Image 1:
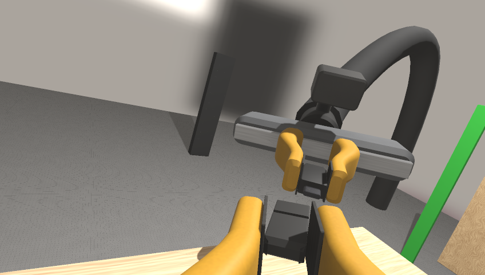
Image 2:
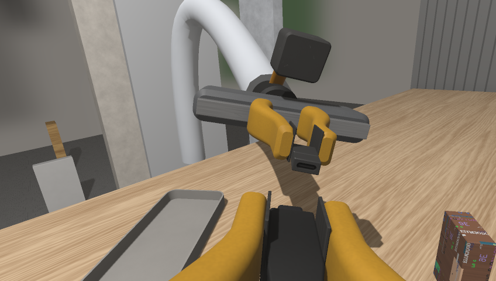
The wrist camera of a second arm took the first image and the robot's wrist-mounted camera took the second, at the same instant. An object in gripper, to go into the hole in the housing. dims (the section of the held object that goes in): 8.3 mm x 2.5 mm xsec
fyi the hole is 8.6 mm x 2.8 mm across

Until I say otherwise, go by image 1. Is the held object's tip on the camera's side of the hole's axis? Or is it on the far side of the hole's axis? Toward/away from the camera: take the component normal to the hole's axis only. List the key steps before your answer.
Image 1: leading end at (311, 195), hole at (292, 209)
Image 2: leading end at (290, 208), hole at (306, 166)
Let g be the gap along the axis, d the offset away from image 1's camera, and s the offset to the right in image 1
s ≈ 6.8 mm
In image 1 it looks 8.6 mm out along the axis: 0.48 g - 0.88 d + 0.06 s = 8.6
In image 2 it looks 12.5 mm out along the axis: 0.36 g + 0.85 d - 0.38 s = 12.5
Solving: g = 27.9 mm, d = 5.9 mm
Final answer: Far side
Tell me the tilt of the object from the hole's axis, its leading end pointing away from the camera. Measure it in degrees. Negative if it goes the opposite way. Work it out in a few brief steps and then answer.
Leading end at (311, 195)
30 mm back along its center line: (313, 173)
If it were straight, that would be at (313, 173)
The difference has a component of 0.0 px towards the camera
At about 1.64 px/mm, that's 0.0 / 1.64 = 0.0 mm
Its back end leans asin(0.0 / 30) = 0° that way
Final answer: 0
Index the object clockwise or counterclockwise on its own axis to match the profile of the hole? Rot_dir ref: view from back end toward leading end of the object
Clockwise
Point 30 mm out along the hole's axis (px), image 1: (299, 179)
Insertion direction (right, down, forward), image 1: [-0.28, 0.21, -0.94]
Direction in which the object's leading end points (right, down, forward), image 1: [-0.28, 0.21, -0.94]
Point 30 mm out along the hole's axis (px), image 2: (314, 200)
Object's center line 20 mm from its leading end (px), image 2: (292, 248)
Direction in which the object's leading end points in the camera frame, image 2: [0.12, -0.26, 0.96]
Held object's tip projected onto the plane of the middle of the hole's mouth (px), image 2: (288, 176)
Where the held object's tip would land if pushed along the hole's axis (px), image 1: (309, 227)
